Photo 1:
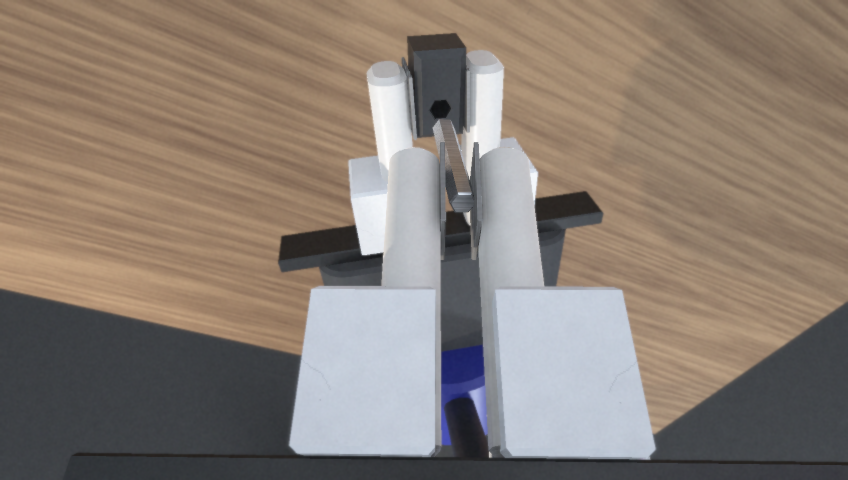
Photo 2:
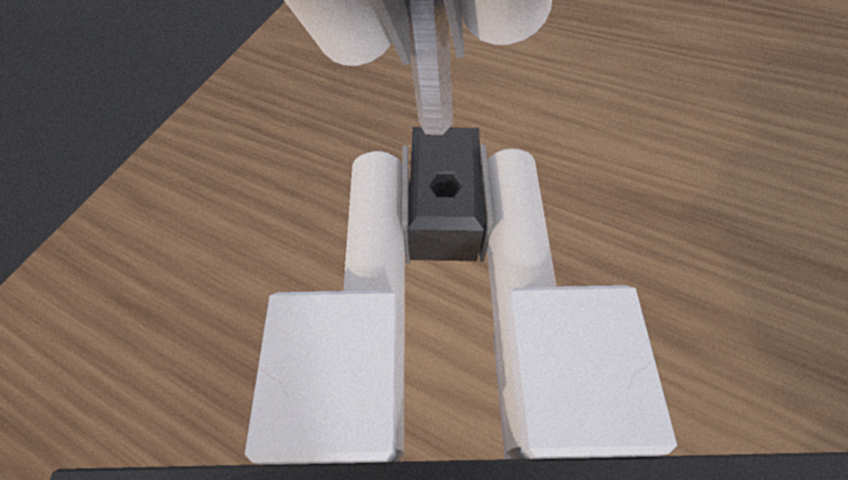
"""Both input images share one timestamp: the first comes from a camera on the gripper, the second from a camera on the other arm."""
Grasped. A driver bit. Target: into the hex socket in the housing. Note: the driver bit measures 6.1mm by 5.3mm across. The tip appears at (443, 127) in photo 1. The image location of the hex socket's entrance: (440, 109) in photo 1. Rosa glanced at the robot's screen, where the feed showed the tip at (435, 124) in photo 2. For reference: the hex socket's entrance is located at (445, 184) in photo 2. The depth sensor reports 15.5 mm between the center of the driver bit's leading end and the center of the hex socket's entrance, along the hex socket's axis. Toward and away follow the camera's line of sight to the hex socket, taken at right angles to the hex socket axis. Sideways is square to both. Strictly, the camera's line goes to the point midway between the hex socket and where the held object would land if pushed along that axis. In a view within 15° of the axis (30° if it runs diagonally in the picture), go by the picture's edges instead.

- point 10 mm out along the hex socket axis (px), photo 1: (447, 124)
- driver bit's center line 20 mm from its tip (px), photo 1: (453, 165)
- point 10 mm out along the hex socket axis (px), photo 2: (447, 153)
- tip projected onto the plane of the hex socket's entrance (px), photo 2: (434, 176)
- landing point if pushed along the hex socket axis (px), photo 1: (433, 104)

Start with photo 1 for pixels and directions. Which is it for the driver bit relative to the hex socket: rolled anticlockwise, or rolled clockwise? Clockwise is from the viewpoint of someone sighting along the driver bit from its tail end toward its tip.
clockwise

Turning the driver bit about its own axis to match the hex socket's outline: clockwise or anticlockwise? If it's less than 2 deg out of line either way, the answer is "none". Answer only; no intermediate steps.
anticlockwise

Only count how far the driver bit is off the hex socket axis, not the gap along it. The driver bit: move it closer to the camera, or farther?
Farther

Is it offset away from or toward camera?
Toward

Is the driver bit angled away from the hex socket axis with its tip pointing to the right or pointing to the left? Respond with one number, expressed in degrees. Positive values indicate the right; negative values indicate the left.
4.0
